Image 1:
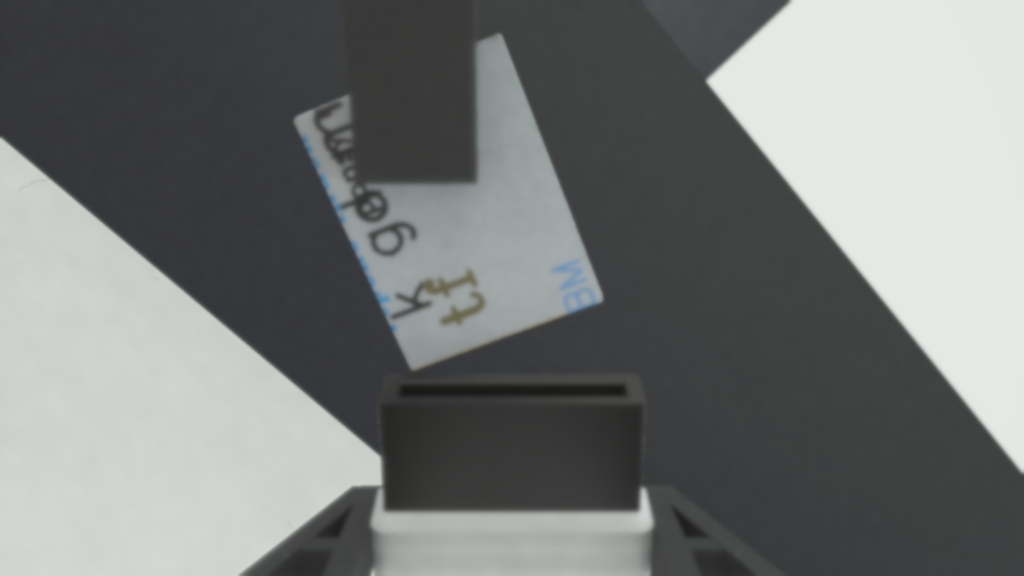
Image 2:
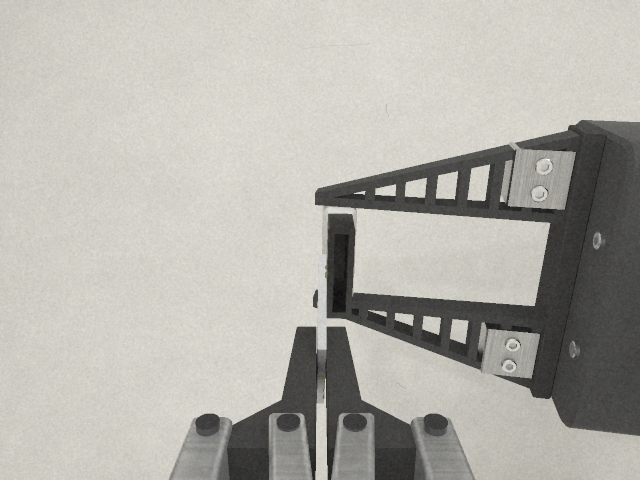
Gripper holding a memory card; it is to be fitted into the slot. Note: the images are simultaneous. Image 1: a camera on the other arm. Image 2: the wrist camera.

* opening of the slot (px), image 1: [511, 388]
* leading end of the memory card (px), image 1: [506, 333]
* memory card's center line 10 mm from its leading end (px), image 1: [474, 258]
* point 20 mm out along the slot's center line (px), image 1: [511, 218]
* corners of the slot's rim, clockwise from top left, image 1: [401, 381], [622, 381], [626, 395], [397, 395]
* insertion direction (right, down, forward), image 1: [0.00, 0.94, 0.34]
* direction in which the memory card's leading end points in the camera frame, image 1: [0.37, 0.88, 0.31]
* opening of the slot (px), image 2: [340, 275]
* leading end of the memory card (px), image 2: [321, 283]
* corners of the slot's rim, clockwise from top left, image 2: [335, 234], [348, 235], [344, 313], [332, 312]
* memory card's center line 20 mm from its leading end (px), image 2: [321, 338]
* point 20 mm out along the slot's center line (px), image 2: [343, 306]
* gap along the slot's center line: 0.004 m
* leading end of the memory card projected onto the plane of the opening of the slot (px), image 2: [321, 276]
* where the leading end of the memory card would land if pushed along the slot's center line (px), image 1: [506, 368]
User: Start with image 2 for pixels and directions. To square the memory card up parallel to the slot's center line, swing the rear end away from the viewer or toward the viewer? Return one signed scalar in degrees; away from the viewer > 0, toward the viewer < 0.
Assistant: -22
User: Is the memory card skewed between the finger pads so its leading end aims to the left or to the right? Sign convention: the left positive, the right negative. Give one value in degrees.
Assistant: -1
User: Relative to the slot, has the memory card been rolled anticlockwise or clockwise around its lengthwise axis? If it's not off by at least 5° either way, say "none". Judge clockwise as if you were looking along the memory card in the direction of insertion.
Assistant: none
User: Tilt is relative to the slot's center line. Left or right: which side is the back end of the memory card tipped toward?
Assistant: Left
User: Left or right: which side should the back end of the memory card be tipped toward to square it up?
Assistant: Right
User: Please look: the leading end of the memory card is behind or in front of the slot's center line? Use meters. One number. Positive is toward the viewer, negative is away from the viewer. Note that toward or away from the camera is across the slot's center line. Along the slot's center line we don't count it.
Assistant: 0.000
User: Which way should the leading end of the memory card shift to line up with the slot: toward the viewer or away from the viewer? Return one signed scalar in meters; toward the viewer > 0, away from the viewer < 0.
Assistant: 0.000
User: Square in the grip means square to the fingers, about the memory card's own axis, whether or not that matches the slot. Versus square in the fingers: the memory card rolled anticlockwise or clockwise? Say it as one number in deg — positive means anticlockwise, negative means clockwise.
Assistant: -1
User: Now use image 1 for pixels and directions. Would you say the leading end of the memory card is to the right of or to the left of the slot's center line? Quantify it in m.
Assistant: 0.001 m left
